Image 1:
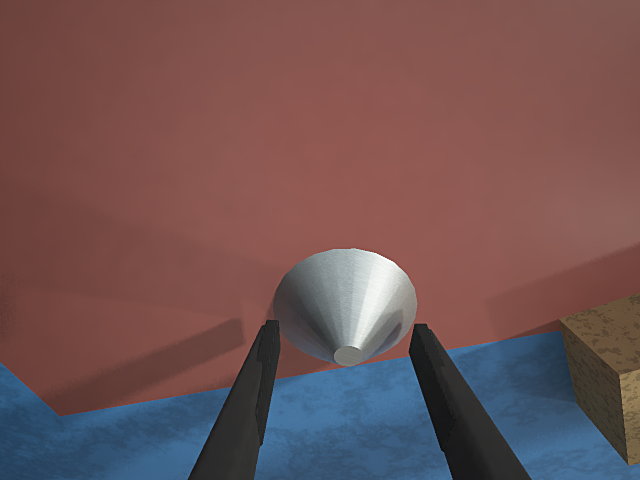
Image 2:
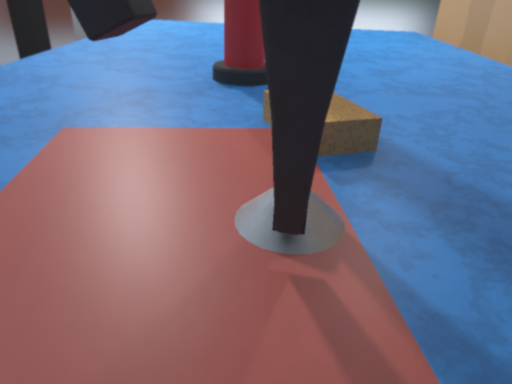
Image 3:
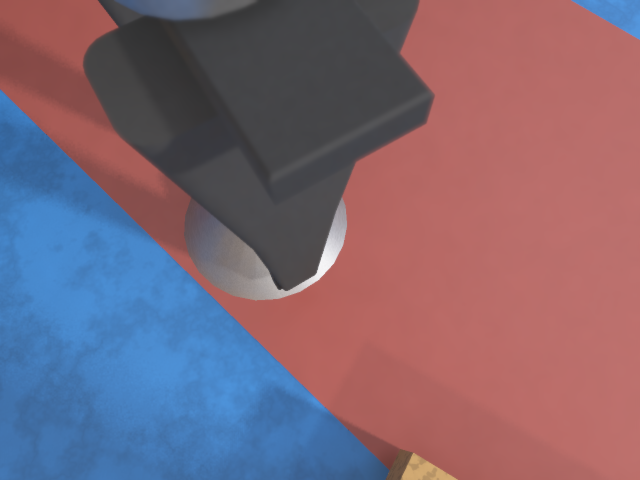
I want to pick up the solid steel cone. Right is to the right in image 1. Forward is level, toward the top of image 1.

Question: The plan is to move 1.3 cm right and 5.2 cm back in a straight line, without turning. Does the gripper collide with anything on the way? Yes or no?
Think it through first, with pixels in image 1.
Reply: Path of the gripper's tip: (345, 336) to (367, 412)
Height above the table: 1.3 cm to 1.3 cm
Nothing is in the way.
Answer: No
